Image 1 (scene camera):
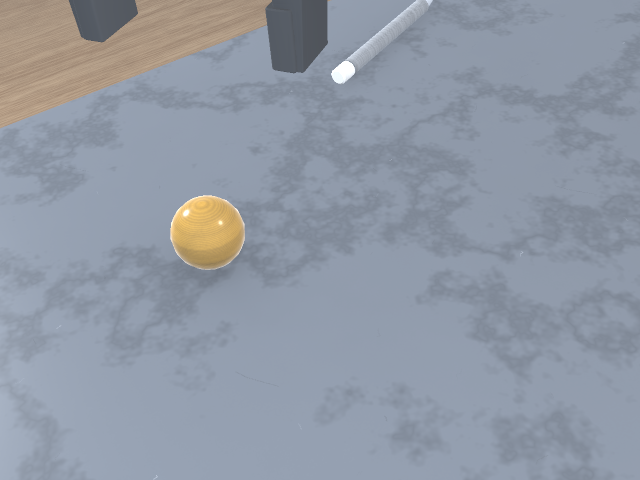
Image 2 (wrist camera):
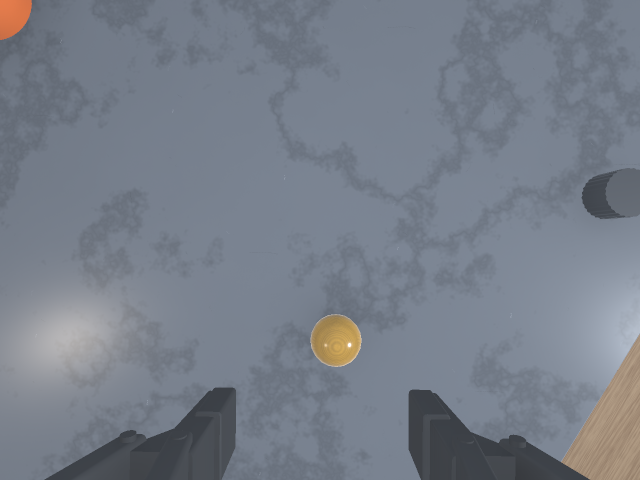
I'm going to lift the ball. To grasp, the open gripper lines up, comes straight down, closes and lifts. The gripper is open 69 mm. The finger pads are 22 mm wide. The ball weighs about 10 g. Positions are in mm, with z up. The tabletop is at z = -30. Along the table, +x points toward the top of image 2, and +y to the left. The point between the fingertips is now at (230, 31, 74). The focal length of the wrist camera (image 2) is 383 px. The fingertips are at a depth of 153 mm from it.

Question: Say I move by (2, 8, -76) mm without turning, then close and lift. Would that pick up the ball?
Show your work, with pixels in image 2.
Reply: Open fingertips: (250, 355) and (365, 356)
Their height above the table: 28 mm
Way in: clear.
The fingers overlap it by 4 mm from their tips.
They meet a corner or a slope.
That's too steep for friction to hold.
Answer: No
